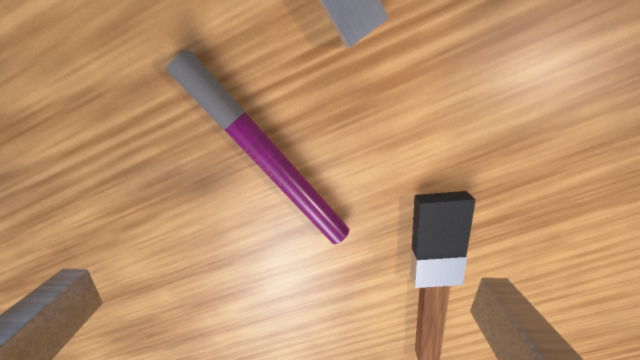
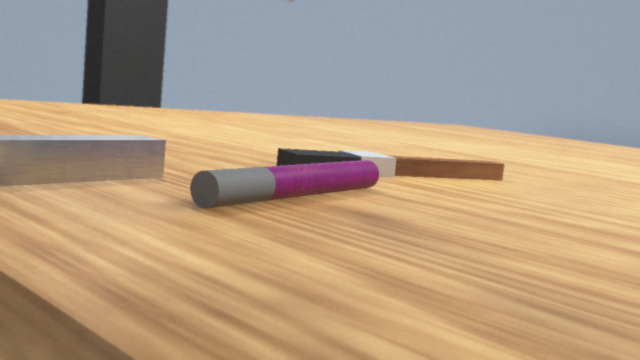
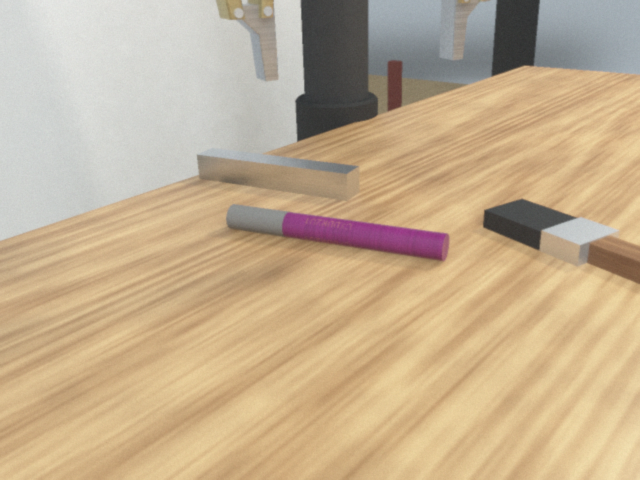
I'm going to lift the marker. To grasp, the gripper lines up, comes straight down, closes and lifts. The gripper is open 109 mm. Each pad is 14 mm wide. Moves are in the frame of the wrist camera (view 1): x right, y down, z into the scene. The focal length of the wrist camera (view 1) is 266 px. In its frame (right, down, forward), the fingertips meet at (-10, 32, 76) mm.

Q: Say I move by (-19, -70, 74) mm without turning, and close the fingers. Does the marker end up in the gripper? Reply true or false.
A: true
